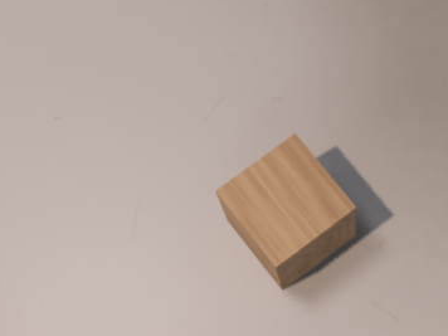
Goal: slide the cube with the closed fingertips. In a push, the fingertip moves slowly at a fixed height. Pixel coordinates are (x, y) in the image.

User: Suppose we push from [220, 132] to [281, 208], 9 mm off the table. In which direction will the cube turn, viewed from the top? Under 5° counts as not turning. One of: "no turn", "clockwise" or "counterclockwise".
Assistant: no turn
